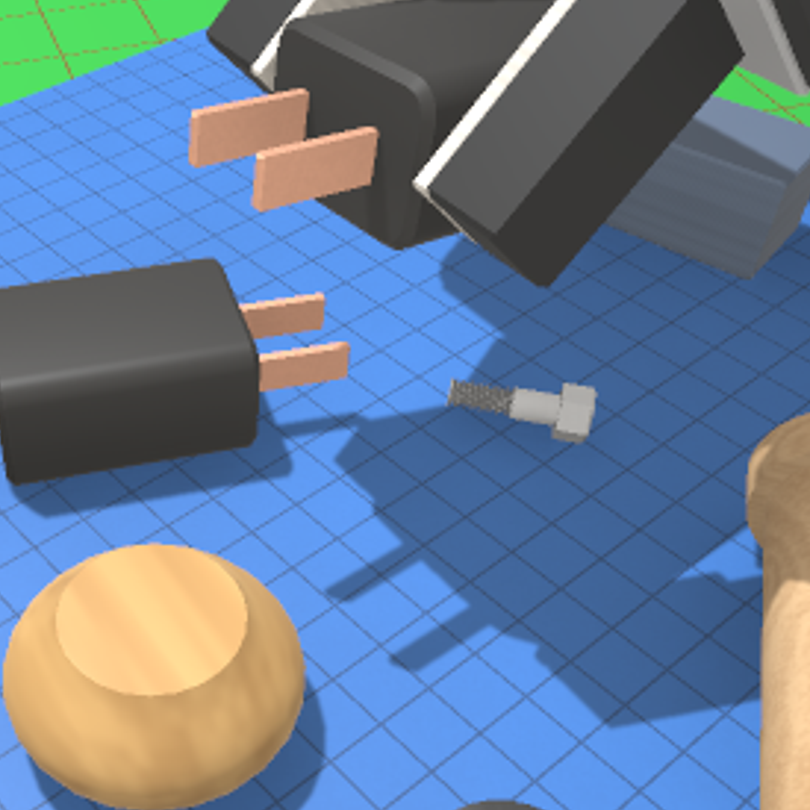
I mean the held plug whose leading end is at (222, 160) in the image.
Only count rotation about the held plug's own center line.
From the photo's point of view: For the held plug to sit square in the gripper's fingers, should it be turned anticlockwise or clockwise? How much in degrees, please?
clockwise, 4°

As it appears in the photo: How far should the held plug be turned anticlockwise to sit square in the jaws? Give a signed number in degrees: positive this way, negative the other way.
-4
